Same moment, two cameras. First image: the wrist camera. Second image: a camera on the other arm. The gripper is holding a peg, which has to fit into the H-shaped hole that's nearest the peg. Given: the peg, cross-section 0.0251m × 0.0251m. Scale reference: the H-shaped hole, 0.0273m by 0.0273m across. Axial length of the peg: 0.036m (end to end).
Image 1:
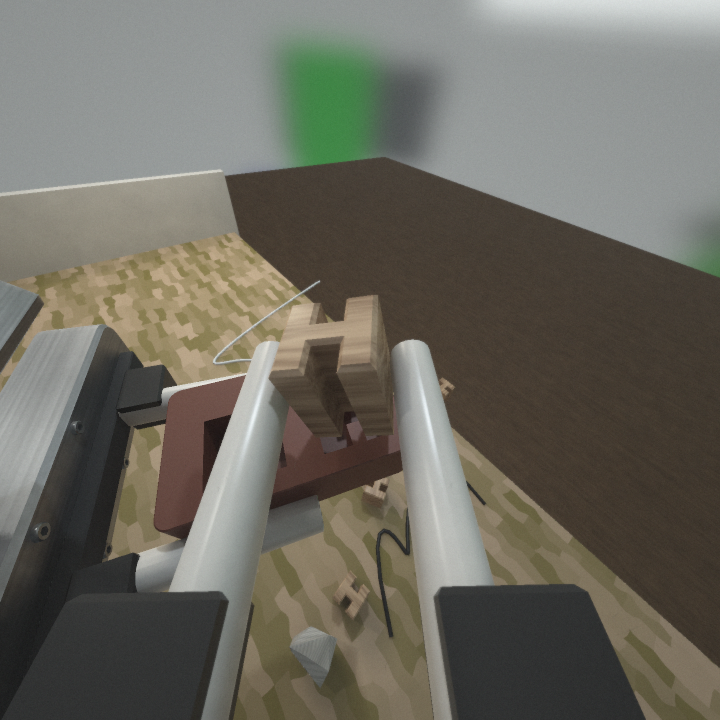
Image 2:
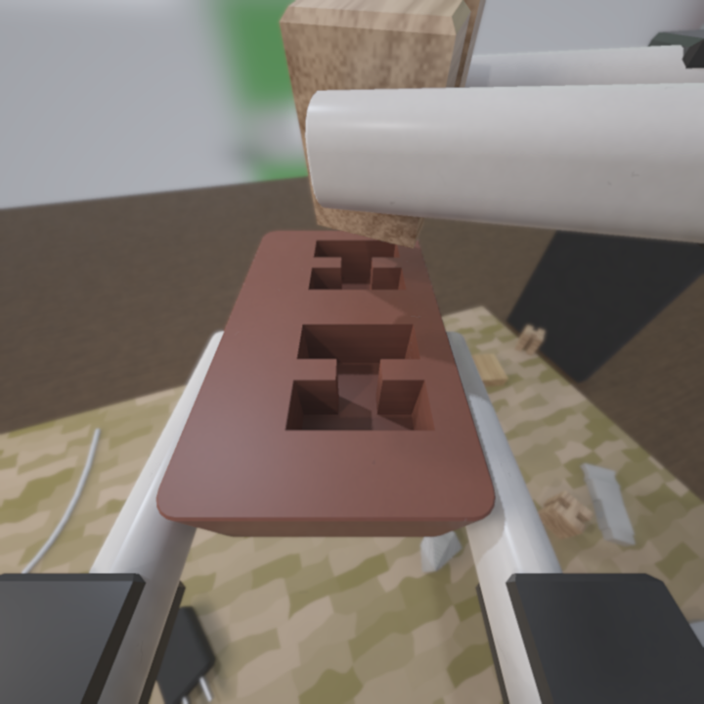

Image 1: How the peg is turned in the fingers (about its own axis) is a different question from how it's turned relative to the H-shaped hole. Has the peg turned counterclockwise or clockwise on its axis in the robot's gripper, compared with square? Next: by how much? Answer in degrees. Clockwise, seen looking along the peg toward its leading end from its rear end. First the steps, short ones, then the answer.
Across its leading end, its midline runs from (325, 404) to (390, 401)
Square in the fingers, that would run from (325, 406) to (389, 399)
So it's rolled about 4° clockwise
So: 4° clockwise

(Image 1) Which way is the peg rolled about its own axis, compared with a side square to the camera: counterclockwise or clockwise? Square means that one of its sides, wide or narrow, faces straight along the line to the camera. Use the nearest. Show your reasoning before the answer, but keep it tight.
Across its leading end, its midline runs from (325, 404) to (390, 401)
Square to the camera, that would run from (326, 416) to (387, 389)
So it's rolled about 24° clockwise
So: Clockwise

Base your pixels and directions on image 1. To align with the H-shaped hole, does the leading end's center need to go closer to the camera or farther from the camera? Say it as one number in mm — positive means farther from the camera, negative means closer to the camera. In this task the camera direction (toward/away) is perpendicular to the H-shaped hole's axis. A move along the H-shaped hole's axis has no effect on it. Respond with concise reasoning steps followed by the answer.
Image 1: leading end at (357, 403), H-shaped hole at (349, 412)
Image 2: leading end at (380, 208), H-shaped hole at (356, 262)
Let g be the gap along the axis, d the offset away from image 1's camera, and s the offset to the right in image 1
s ≈ 2.9 mm
In image 1 it looks 3.0 mm out along the axis: 0.51 g + 0.86 d - 0.02 s = 3.0
In image 2 it looks 13.8 mm out along the axis: 0.85 g + 0.16 d + 0.51 s = 13.8
Solving: g = 15.6 mm, d = -5.7 mm
So: 5.7

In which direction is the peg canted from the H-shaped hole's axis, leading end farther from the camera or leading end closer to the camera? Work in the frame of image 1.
Farther

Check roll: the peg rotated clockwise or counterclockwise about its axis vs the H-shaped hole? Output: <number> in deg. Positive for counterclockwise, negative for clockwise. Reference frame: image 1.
-23

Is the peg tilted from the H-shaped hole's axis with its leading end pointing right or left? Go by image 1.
Right

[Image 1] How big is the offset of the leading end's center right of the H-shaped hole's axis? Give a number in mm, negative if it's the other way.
2.9

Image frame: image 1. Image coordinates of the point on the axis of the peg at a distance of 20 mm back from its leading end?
(342, 368)

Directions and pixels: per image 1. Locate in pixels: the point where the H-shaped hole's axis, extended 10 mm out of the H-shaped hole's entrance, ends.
(348, 398)

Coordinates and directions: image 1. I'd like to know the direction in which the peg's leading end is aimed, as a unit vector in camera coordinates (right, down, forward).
[0.21, 0.62, 0.76]

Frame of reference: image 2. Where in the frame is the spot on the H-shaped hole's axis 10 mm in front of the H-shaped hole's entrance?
(357, 230)

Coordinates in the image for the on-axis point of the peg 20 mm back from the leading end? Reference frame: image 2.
(385, 115)

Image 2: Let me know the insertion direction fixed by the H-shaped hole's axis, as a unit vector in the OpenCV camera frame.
[0.00, 0.63, 0.77]

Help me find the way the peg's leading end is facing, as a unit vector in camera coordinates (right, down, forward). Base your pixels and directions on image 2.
[0.05, 0.44, 0.90]

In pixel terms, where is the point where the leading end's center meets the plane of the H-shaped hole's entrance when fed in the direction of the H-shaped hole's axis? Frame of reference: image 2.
(376, 260)

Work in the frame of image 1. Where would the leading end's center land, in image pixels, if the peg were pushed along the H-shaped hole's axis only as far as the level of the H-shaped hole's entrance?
(356, 424)

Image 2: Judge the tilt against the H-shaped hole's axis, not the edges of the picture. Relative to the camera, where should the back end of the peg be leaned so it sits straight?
Away from the camera

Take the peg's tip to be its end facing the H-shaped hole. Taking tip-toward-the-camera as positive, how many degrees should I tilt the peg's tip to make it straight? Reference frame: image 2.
13 degrees
